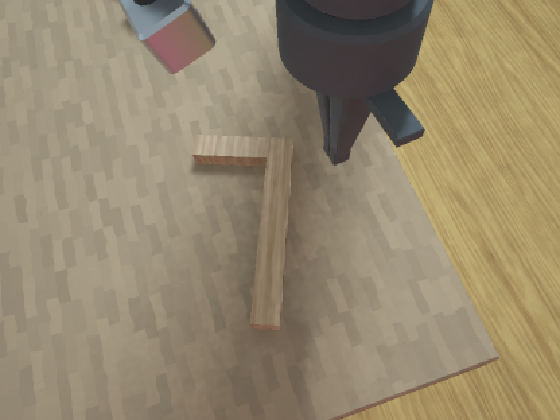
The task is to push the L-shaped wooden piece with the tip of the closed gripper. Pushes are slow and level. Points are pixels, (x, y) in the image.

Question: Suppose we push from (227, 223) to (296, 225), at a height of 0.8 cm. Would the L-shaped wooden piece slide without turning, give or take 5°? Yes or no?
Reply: No
